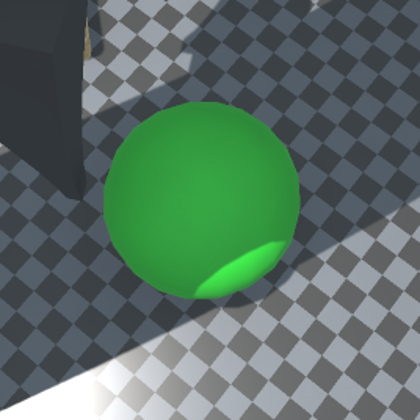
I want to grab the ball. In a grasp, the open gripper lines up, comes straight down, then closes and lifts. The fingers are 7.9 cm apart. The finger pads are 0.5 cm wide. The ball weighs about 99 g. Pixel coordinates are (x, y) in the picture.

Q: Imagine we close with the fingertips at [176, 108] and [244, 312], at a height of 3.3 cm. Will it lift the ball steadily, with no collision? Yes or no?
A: Yes
